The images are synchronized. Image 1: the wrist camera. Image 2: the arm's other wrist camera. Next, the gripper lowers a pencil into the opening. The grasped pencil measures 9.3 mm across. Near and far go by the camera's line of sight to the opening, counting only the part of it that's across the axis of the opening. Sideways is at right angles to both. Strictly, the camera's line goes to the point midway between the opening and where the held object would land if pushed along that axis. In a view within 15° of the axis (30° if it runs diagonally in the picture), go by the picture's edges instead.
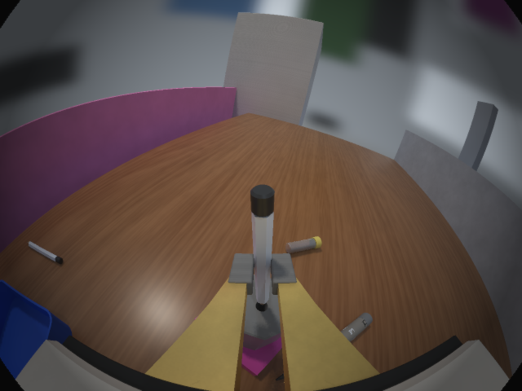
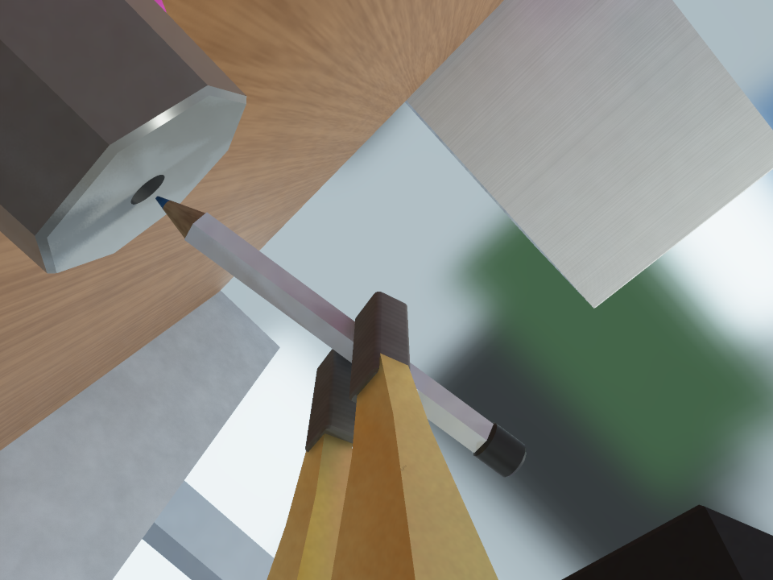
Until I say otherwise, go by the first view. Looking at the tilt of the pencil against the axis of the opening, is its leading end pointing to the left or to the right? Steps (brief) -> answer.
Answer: Leading end at (262, 304)
50 mm back along its center line: (262, 270)
If it were straight, that would be at (279, 269)
The difference has a component of 14.8 px to the left
At about 1.76 px/mm, that's 14.8 / 1.76 = 8.4 mm
Its back end leans asin(8.4 / 50) = 10° that way, so its leading end points to the right
Answer: Right
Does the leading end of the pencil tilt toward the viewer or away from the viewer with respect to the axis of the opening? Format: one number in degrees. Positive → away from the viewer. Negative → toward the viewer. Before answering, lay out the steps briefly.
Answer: Leading end at (262, 304)
50 mm back along its center line: (262, 270)
If it were straight, that would be at (279, 269)
The difference has a component of 6.5 px toward the viewer
At about 1.39 px/mm, that's 6.5 / 1.39 = 4.7 mm
Its back end leans asin(4.7 / 50) = 5° that way, so its leading end points away from the viewer
Answer: 5
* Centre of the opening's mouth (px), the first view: (261, 306)
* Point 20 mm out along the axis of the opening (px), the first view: (267, 295)
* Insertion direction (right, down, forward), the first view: [-0.19, 0.83, 0.53]
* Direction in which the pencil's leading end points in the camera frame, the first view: [0.00, 0.83, 0.56]
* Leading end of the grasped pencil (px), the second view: (156, 197)
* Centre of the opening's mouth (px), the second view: (148, 189)
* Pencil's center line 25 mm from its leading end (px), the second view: (245, 262)
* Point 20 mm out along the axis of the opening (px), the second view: (212, 252)
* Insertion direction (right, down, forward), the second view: [-0.69, -0.71, -0.15]
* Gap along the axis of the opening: 2.6 mm
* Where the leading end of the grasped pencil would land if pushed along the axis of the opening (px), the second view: (148, 189)
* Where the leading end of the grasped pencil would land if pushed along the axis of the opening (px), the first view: (261, 305)
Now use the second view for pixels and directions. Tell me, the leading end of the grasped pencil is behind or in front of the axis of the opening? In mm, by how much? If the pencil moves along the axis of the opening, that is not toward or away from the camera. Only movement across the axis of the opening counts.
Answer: 0.1 mm behind
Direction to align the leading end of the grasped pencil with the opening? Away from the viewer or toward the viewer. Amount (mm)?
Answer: 0.1 mm toward
